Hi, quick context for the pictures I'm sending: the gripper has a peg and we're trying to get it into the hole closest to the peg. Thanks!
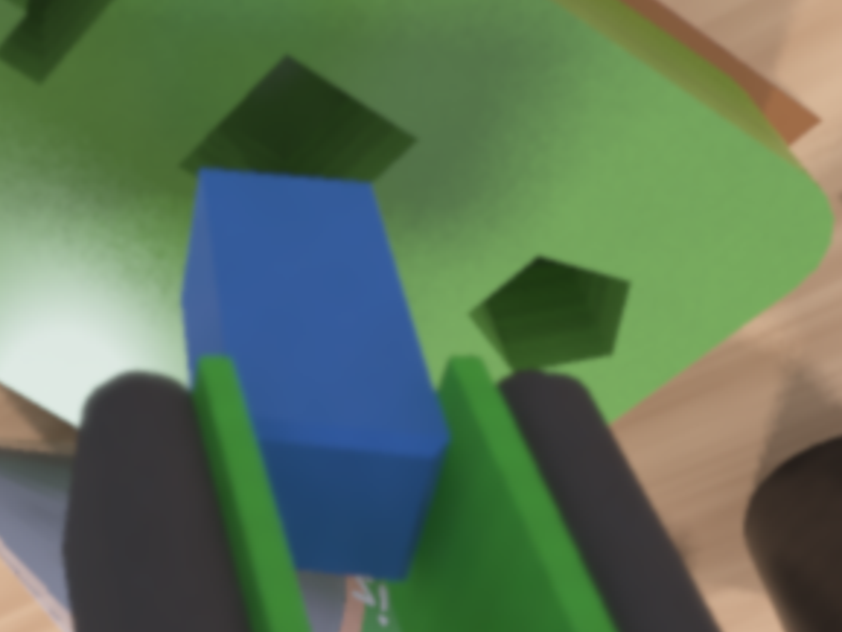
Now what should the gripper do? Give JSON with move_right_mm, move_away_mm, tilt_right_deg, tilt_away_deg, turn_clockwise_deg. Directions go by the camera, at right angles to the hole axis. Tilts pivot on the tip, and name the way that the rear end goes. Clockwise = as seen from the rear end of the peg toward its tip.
{"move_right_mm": 3.2, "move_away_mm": 0.2, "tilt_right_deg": 0, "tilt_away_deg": 0, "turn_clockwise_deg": 31}
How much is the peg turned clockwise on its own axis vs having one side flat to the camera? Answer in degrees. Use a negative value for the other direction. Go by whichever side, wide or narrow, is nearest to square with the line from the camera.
17
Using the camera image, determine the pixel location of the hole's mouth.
(296, 153)
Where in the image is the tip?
(270, 235)
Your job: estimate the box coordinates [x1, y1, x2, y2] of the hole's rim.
[177, 52, 419, 246]
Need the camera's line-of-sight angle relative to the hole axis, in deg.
35°
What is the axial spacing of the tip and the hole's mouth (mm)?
10 mm
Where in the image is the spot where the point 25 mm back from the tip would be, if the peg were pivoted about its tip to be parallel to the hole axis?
(320, 489)
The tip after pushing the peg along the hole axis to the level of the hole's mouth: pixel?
(255, 158)
